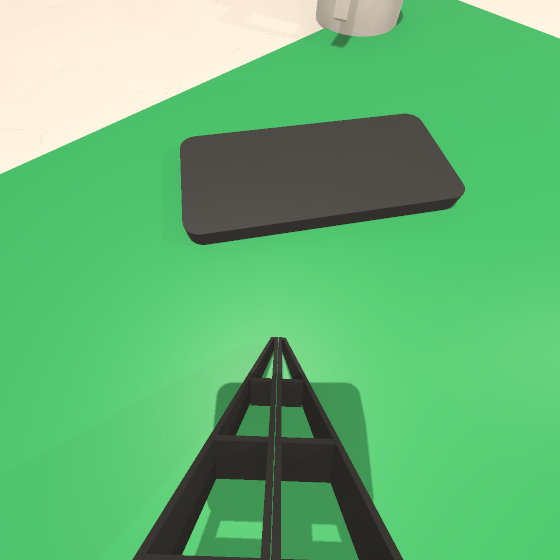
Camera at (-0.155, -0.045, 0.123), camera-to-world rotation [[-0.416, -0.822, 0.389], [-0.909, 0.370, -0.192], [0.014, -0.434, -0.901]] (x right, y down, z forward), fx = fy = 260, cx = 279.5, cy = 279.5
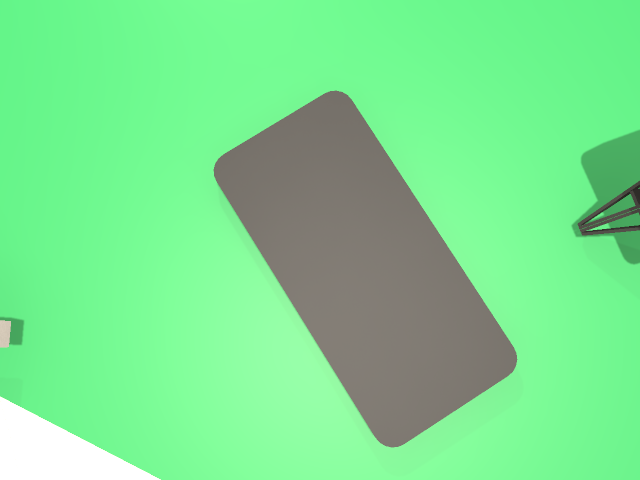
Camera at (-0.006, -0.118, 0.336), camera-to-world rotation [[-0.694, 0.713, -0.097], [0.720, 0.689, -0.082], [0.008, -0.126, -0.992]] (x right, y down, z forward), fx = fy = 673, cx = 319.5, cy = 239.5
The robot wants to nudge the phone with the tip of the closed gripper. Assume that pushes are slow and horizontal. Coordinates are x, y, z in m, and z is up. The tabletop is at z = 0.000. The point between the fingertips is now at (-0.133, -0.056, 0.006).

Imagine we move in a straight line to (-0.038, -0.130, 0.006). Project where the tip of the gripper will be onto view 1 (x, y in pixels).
(322, 160)

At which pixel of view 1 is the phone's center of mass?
(316, 171)

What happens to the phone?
It slides along with almost no turn.
